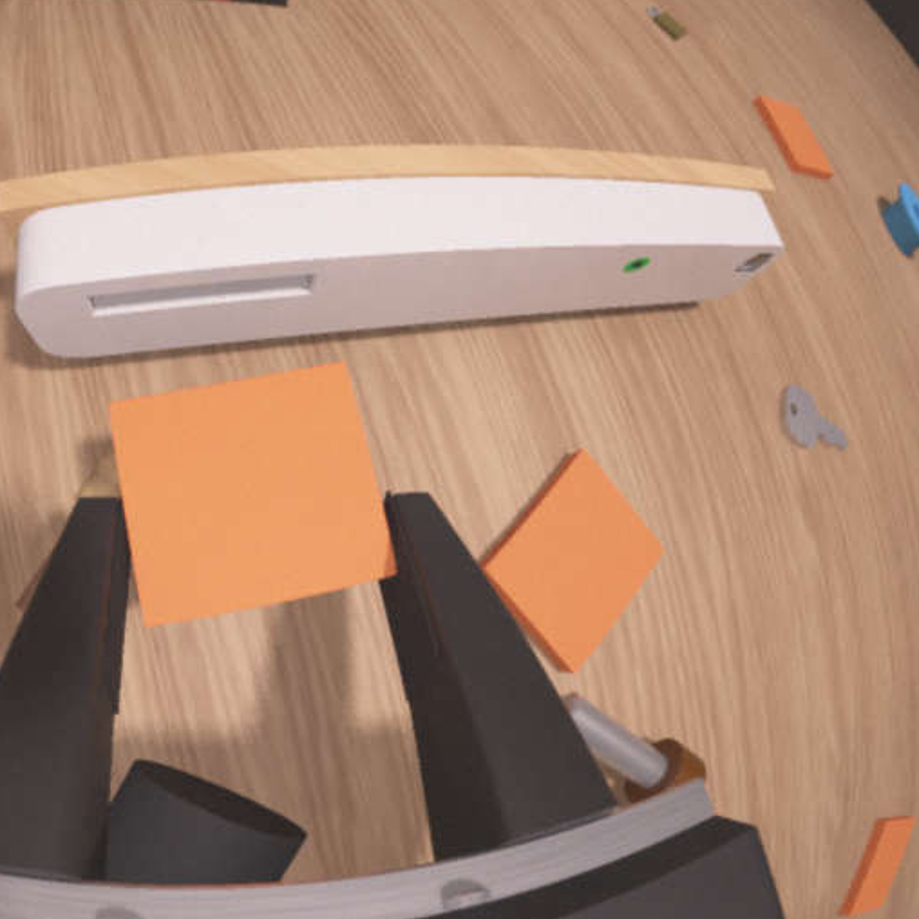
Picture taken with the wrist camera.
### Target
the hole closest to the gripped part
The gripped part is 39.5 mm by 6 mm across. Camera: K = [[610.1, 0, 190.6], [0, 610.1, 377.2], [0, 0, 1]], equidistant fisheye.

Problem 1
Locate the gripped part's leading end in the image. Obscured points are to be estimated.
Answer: [228, 387]

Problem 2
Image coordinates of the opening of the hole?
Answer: [202, 294]

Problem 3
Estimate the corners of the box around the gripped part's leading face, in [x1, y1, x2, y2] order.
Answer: [108, 360, 344, 412]

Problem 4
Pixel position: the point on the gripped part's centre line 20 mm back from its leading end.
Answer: [252, 505]

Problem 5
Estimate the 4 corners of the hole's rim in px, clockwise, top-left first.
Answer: [87, 298], [315, 275], [309, 292], [94, 314]

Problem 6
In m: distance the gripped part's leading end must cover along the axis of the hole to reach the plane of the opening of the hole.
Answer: 0.019 m

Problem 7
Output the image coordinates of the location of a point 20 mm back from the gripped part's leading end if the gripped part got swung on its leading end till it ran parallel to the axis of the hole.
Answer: [242, 506]

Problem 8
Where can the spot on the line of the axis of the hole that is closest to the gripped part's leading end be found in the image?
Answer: [214, 392]

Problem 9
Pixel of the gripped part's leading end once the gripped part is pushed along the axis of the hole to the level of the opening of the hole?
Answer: [215, 288]

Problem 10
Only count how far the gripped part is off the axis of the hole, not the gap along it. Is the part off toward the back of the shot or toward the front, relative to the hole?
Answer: Toward the front

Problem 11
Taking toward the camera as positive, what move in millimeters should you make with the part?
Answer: -2 mm

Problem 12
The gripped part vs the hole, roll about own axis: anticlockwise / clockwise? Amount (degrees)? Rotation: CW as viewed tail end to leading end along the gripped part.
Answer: 1 degree clockwise

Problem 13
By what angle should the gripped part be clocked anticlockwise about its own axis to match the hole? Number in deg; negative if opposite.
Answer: +1
